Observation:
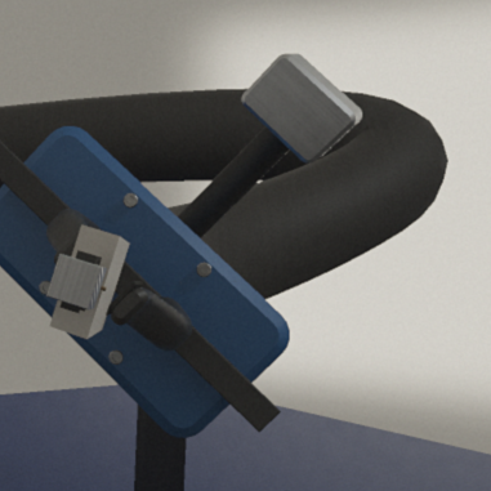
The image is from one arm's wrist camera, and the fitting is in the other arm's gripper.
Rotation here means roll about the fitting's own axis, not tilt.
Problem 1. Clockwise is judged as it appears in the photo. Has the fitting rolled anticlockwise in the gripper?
yes
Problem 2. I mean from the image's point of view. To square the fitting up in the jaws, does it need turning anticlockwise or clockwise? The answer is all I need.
clockwise
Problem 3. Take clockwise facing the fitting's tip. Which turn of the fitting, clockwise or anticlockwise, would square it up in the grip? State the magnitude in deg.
27 degrees clockwise
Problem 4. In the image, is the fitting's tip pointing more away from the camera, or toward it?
toward
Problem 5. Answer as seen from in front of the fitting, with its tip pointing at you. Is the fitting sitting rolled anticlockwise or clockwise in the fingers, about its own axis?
anticlockwise
